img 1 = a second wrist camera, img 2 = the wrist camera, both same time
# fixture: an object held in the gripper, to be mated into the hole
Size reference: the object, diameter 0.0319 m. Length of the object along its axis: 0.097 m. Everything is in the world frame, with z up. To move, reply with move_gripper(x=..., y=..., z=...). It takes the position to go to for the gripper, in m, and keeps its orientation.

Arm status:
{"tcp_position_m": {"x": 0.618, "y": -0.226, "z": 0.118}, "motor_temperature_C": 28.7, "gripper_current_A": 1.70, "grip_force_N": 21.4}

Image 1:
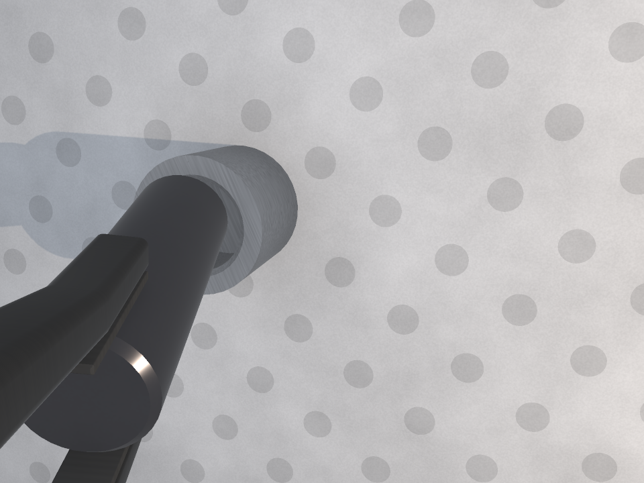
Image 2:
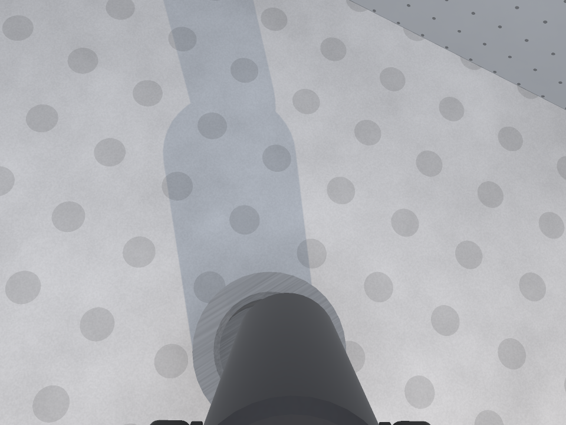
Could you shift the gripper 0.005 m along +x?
move_gripper(x=0.623, y=-0.226, z=0.118)
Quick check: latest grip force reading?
21.4 N
